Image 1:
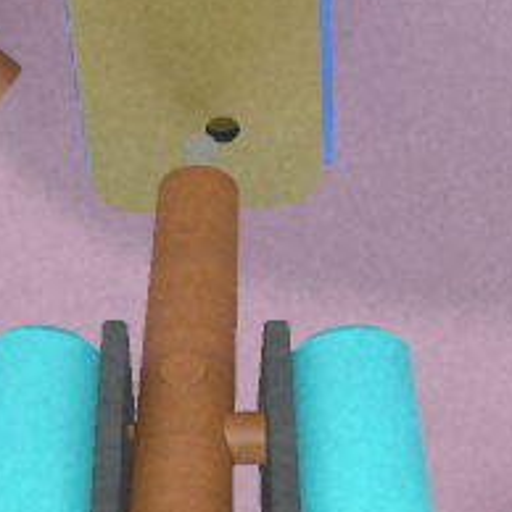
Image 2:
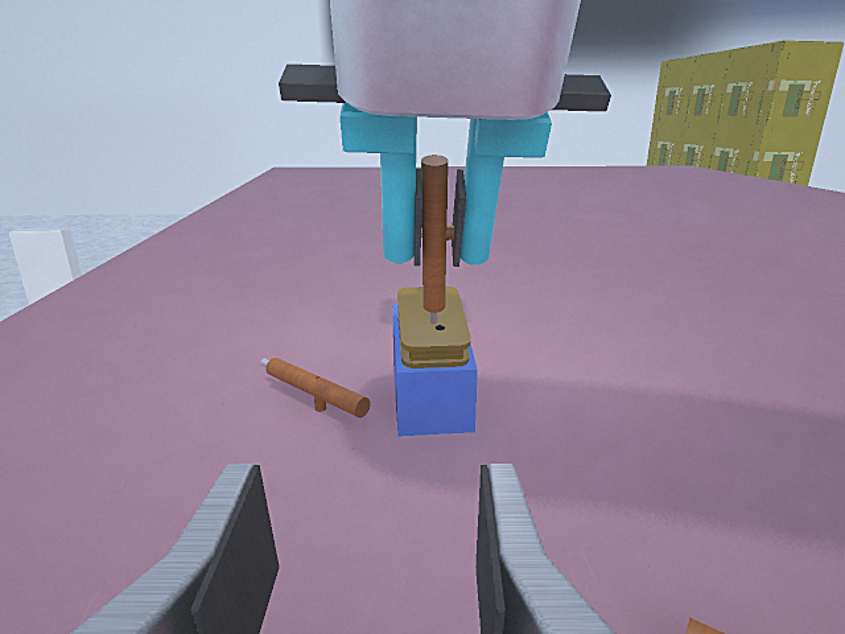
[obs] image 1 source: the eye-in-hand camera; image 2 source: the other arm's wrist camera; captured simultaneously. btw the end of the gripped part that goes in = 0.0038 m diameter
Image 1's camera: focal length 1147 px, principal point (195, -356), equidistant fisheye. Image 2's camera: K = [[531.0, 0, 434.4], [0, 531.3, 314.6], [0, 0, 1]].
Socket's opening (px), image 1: (222, 129)
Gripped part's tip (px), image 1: (200, 143)
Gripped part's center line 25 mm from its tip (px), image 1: (192, 293)
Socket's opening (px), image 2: (440, 327)
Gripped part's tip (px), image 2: (434, 321)
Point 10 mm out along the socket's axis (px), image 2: (440, 308)
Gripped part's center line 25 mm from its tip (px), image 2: (434, 275)
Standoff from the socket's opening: 3.2 mm
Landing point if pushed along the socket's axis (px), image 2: (433, 327)
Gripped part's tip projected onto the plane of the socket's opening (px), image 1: (201, 129)
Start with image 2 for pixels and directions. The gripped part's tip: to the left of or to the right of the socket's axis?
Left
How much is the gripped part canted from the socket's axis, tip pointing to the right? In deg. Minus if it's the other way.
1
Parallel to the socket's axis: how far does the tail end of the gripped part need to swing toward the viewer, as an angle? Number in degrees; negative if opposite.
-6
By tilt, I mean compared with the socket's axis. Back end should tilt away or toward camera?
away
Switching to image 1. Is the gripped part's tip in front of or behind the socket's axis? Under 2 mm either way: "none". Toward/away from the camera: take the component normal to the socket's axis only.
none
